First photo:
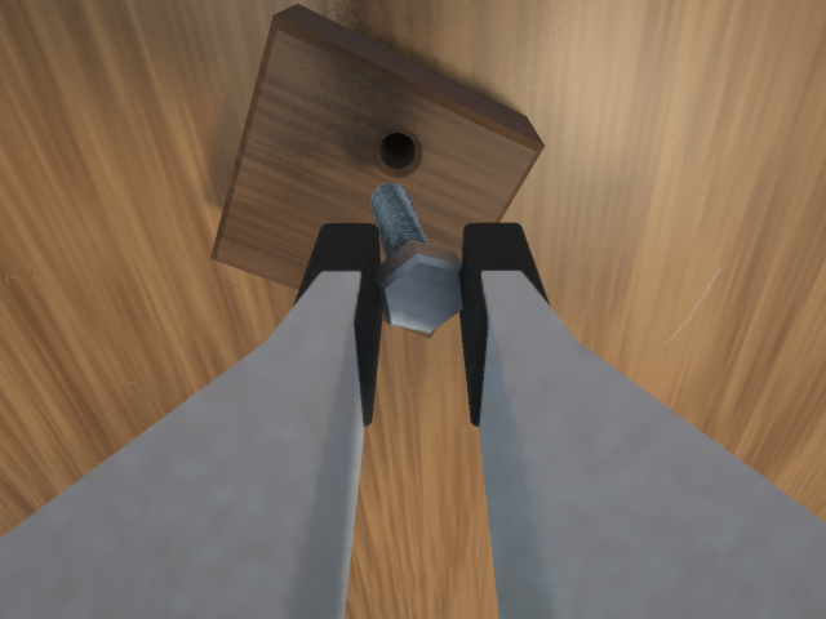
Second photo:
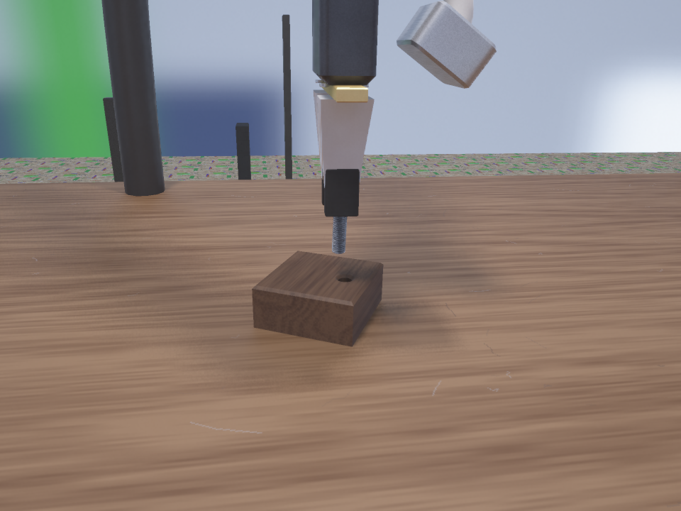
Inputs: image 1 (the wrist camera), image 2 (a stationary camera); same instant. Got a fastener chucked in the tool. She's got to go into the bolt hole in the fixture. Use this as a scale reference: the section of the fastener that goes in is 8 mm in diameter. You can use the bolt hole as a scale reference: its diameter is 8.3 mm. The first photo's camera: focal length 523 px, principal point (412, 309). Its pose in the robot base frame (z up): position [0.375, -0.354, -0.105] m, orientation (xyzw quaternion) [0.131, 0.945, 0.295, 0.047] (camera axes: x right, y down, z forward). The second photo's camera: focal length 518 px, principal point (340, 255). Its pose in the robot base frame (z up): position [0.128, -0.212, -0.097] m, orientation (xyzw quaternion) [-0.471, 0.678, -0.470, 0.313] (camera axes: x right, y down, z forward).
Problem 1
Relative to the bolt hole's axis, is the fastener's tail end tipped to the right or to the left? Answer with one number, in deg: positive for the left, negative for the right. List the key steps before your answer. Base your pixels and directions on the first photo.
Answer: Tip at (389, 200)
30 mm back along its center line: (415, 273)
If it were straight, that would be at (380, 276)
The difference has a component of 34.9 px to the right
At about 6.37 px/mm, that's 34.9 / 6.37 = 5.5 mm
Its tail end leans asin(5.5 / 30) = 11° that way, so its tip points to the left
=> -11
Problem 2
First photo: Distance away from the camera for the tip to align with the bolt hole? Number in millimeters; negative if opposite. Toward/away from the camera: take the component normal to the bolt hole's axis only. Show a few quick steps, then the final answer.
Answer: The first photo: tip at (389, 200), bolt hole at (397, 153)
The second photo: tip at (338, 250), bolt hole at (345, 278)
Let g be the gap along the axis, d the offset away from the first photo's camera, and s the offset to the right in the first photo
s ≈ -0.5 mm
In the first photo it looks 9.3 mm out along the axis: 0.31 g + 0.95 d + 0.01 s = 9.3
In the second photo it looks 15.8 mm out along the axis: 0.92 g + 0.01 d - 0.4 s = 15.8
Solving: g = 16.9 mm, d = 4.3 mm
=> -4.3
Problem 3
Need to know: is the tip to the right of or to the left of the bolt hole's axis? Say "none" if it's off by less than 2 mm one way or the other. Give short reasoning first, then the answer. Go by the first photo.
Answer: Tip at (389, 200), bolt hole at (397, 153)
Gap along the axis ≈ 17.0 mm
Pushed straight in, it lands at (393, 170)
Its miss has a component of 2.1 px to the left
Scale that way ≈ 4.39 px/mm
Offset = 2.1 / 4.39 = 0.5 mm
=> none
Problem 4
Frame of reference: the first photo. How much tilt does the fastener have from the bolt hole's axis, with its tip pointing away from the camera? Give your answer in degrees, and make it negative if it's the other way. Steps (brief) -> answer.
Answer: Tip at (389, 200)
30 mm back along its center line: (415, 273)
If it were straight, that would be at (380, 276)
The difference has a component of 5.3 px nearer to the camera
At about 5.46 px/mm, that's 5.3 / 5.46 = 1.0 mm
Its tail end leans asin(1.0 / 30) = 2° that way, so its tip points further from the camera
=> 2
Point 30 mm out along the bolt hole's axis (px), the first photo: (391, 207)
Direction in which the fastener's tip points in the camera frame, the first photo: [-0.17, -0.56, 0.81]
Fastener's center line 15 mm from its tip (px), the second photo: (339, 228)
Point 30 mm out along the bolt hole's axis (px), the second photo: (346, 230)
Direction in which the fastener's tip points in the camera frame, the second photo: [-0.04, 0.85, 0.53]
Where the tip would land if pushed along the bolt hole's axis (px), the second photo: (338, 277)
